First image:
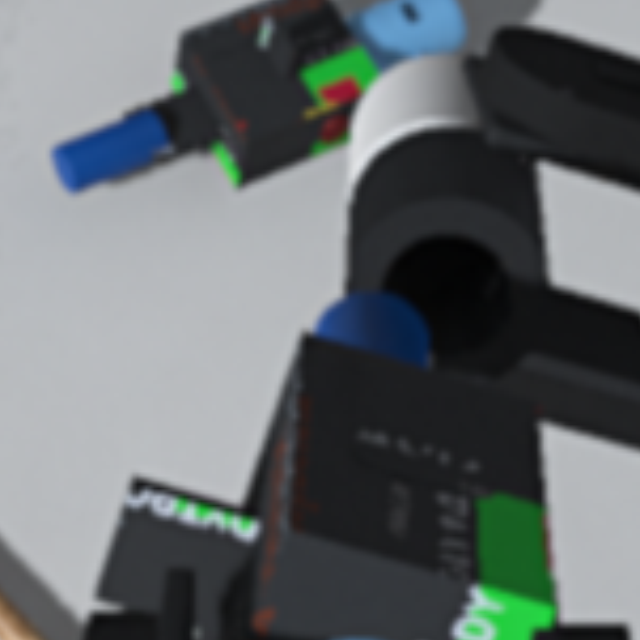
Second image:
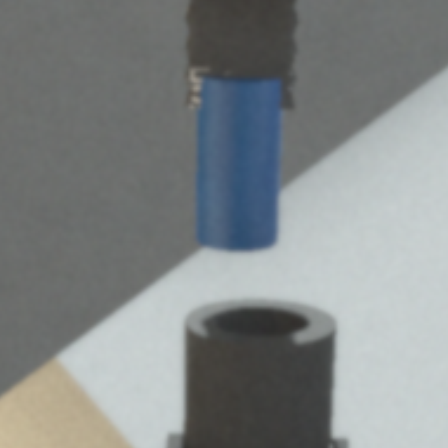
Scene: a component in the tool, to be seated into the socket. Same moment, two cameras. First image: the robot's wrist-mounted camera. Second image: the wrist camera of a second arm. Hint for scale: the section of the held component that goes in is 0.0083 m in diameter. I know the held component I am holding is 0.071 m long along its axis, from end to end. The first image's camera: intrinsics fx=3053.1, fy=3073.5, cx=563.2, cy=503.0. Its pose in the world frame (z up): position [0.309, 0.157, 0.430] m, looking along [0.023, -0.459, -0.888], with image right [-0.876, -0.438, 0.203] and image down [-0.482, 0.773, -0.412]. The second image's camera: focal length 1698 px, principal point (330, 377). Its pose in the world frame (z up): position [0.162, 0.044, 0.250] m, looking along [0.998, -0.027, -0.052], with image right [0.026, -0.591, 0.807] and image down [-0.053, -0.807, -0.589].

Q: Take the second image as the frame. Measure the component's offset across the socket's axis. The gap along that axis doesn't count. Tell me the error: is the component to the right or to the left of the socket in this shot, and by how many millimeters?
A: To the left, 2.6 millimeters
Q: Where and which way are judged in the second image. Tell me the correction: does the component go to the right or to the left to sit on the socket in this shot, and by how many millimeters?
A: To the right, 2.6 millimeters
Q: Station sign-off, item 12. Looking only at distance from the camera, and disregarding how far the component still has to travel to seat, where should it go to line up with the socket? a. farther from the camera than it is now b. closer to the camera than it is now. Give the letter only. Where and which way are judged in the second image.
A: b
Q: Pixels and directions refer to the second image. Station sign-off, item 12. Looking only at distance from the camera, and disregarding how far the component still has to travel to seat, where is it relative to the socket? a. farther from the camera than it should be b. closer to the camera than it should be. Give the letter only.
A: a
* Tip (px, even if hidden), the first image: (369, 343)
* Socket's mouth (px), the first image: (447, 295)
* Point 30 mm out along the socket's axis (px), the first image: (453, 488)
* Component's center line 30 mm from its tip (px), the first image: (364, 548)
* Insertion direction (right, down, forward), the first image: [-0.04, -0.46, 0.88]
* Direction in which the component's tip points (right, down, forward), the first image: [-0.04, -0.46, 0.88]
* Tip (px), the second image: (237, 241)
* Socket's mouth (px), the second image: (261, 320)
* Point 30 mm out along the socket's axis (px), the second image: (269, 11)
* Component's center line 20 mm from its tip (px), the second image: (241, 39)
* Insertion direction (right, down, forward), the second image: [-0.04, 0.94, 0.33]
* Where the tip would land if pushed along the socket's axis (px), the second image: (235, 305)
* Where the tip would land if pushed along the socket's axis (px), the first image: (370, 304)
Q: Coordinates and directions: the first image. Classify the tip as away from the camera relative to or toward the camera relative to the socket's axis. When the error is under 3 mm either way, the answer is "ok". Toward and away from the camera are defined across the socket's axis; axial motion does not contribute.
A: ok
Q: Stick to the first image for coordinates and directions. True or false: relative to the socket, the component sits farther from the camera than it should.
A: True
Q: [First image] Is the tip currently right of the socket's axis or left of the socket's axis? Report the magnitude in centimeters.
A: Left, 0.55 cm
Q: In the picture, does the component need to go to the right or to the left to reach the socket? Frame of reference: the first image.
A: It needs to go to the right.
